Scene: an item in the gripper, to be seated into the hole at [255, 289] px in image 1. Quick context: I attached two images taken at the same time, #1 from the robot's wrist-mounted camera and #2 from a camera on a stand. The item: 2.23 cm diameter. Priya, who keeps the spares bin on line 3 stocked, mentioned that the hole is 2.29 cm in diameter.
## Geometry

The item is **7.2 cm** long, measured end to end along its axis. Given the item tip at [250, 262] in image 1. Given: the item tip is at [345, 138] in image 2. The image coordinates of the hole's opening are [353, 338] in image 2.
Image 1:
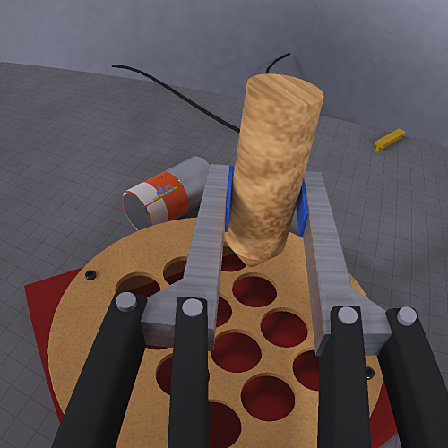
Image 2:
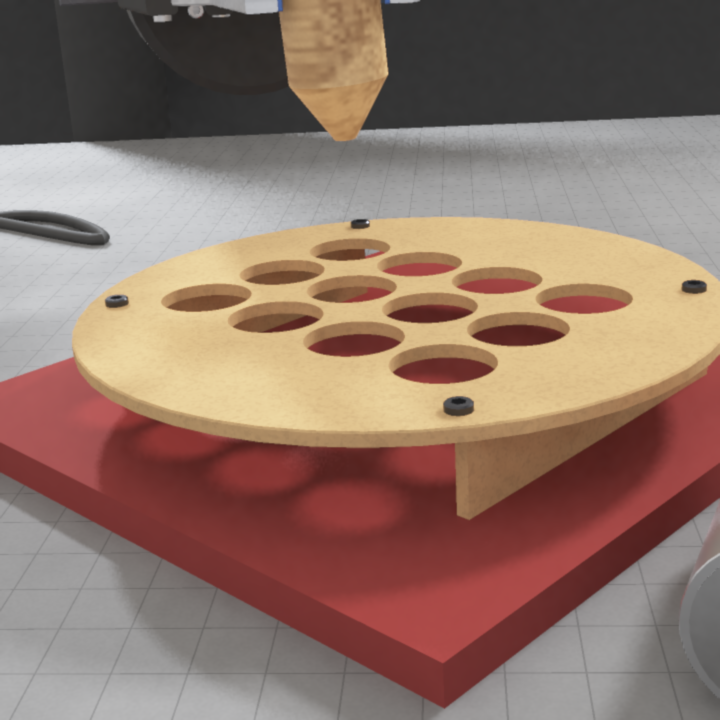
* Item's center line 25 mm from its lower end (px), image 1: [260, 213]
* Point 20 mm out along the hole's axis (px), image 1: [258, 261]
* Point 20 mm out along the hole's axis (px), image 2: [348, 252]
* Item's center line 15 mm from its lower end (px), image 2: [337, 71]
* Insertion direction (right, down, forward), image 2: [0.06, 0.93, 0.36]
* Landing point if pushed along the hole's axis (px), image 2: [355, 308]
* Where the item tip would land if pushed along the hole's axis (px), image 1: [243, 321]

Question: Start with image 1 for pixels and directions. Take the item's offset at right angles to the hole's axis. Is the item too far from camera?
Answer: No

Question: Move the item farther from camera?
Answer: Yes

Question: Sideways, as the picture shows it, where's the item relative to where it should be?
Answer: Too far left

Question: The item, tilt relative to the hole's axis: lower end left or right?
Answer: Left

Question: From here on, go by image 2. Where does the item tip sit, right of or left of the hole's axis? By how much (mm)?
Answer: 0.9 mm right

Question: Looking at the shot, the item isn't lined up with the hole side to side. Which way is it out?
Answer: Right
